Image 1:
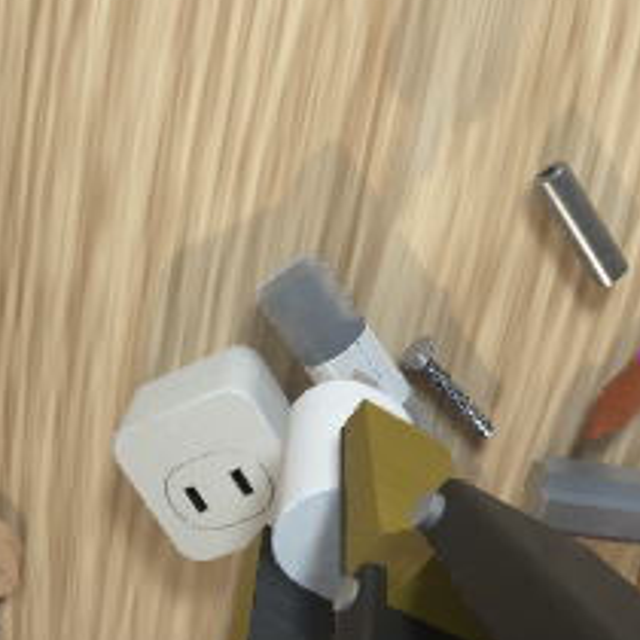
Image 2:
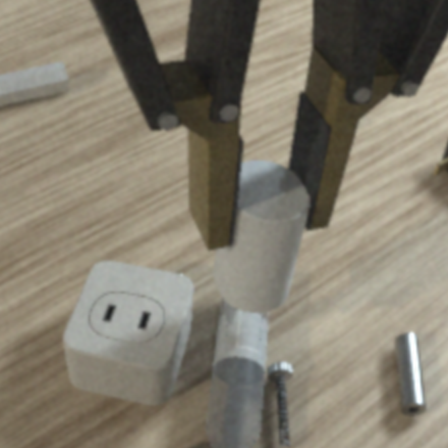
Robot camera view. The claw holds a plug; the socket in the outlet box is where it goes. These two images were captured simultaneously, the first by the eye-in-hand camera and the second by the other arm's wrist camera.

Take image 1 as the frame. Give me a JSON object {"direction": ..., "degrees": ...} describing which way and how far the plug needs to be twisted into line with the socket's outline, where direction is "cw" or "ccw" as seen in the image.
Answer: {"direction": "cw", "degrees": 30.5}
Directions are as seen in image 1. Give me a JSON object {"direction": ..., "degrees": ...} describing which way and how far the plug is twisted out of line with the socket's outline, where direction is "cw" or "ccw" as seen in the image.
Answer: {"direction": "ccw", "degrees": 30.5}
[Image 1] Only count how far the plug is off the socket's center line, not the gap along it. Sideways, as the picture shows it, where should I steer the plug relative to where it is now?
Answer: Further left
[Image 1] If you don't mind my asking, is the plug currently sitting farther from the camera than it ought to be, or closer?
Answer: closer
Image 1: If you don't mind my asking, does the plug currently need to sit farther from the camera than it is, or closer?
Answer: farther
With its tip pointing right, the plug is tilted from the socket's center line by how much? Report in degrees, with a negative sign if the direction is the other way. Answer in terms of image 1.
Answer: 0.3
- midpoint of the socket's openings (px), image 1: (218, 491)
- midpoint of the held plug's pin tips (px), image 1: (349, 398)
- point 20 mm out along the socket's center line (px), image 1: (208, 539)
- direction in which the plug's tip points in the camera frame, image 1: [0.05, -0.21, 0.98]
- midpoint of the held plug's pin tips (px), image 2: (244, 314)
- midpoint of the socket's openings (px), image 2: (126, 316)
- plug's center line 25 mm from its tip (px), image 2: (253, 266)
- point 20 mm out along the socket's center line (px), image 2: (125, 279)
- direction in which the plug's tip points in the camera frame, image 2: [0.06, 0.59, 0.81]
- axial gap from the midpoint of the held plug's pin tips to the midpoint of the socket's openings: 0.0014 m
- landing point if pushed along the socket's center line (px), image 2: (244, 317)
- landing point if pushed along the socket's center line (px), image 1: (348, 395)
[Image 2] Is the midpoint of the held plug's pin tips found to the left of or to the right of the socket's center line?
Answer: right
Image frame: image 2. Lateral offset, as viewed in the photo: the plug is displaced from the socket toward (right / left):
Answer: Right
